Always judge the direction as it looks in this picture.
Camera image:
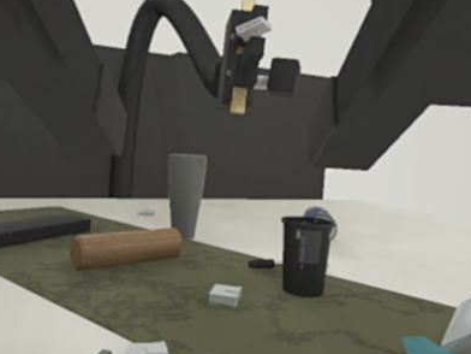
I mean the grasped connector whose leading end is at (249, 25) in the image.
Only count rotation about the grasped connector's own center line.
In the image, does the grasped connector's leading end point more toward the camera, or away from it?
toward
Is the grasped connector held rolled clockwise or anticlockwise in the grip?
anticlockwise
